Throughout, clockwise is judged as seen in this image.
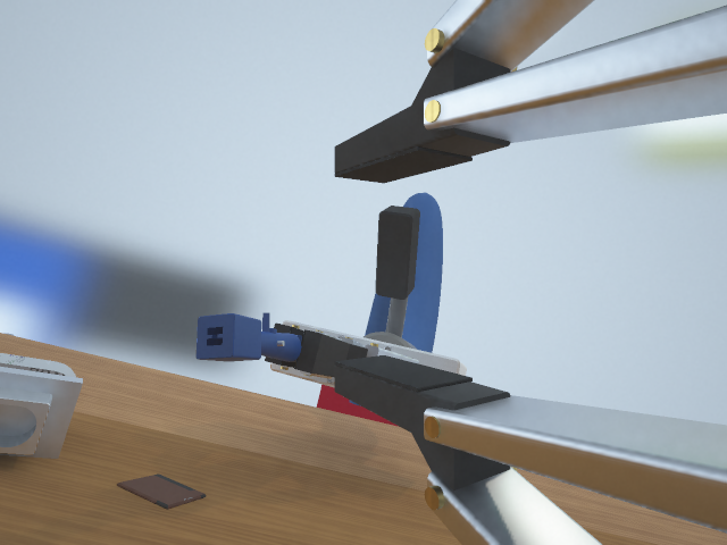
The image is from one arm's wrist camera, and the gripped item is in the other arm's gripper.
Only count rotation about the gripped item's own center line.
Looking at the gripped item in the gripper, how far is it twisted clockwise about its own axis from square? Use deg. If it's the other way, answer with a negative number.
-16
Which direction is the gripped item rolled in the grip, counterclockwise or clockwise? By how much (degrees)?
counterclockwise, 16 degrees
